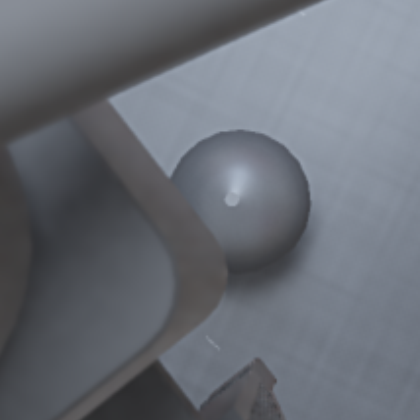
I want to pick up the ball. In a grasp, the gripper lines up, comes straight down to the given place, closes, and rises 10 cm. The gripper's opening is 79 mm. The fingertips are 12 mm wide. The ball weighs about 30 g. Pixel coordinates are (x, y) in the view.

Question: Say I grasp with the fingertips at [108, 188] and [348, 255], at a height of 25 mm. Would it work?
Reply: Yes.
